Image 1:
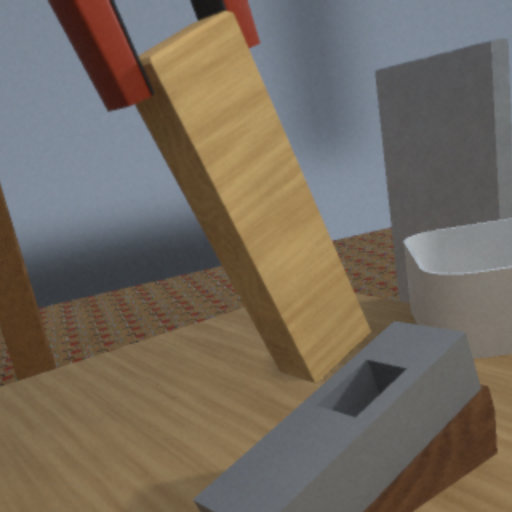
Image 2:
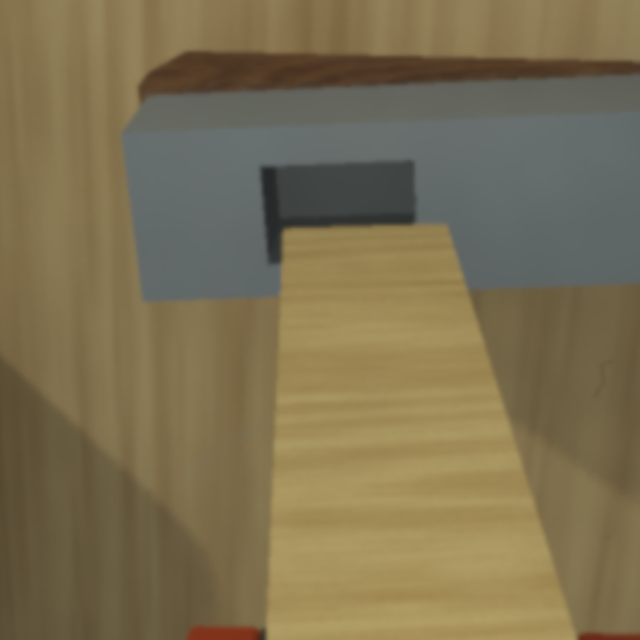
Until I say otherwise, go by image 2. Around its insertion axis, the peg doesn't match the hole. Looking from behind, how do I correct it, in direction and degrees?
Counter-clockwise by 2.2°

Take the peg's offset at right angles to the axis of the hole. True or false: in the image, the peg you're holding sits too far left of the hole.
False

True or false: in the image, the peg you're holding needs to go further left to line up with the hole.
True

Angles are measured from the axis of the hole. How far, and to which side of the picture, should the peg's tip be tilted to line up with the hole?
4.0° to the right

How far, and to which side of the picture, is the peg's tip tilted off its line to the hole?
4.0° to the left

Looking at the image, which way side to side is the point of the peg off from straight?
Left

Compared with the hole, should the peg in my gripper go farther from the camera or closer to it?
It should go closer to the camera.

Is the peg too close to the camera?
No.

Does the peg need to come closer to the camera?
Yes.
